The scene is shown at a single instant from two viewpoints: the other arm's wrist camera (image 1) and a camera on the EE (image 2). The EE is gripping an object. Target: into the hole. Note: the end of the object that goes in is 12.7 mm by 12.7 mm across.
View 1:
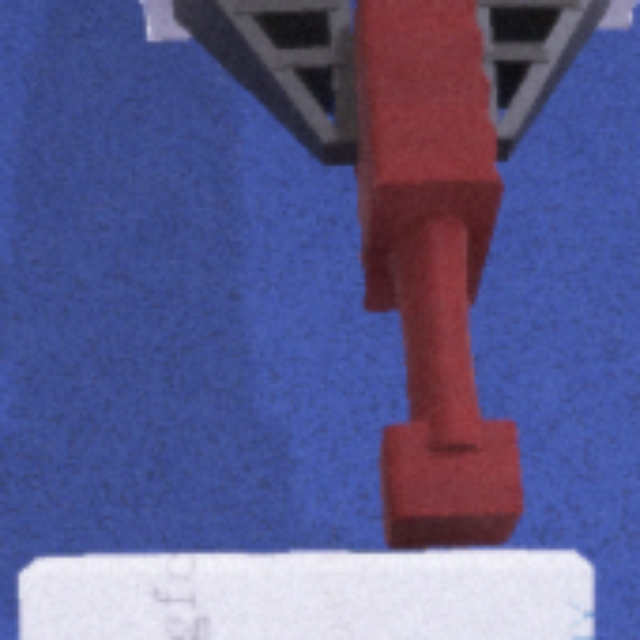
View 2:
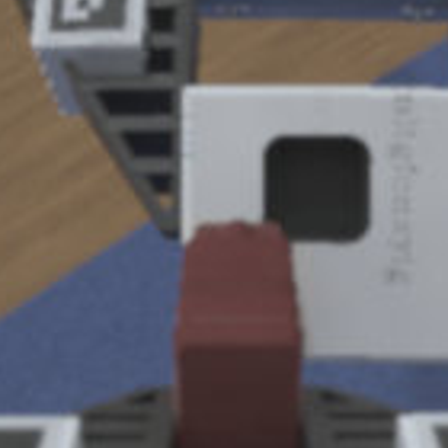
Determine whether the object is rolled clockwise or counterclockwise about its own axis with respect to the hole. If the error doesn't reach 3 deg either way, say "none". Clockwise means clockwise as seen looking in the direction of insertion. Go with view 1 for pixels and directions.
none

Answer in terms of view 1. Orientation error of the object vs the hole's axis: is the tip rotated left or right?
right

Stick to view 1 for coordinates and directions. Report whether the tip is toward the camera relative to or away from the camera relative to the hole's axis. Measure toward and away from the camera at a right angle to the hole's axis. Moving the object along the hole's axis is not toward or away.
away

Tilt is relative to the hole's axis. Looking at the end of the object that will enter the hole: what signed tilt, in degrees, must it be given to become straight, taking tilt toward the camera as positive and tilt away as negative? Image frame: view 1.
-15°

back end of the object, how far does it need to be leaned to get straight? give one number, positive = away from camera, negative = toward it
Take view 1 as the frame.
-15°
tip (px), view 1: (452, 531)
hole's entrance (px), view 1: (337, 553)
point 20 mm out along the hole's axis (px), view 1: (334, 327)
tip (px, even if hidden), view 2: (237, 262)
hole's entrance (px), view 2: (316, 189)
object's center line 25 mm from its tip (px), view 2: (238, 333)
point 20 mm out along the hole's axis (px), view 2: (322, 195)
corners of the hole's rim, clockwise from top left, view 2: (267, 139), (367, 140), (365, 239), (266, 238)
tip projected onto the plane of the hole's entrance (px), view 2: (238, 261)
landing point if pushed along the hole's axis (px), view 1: (452, 551)
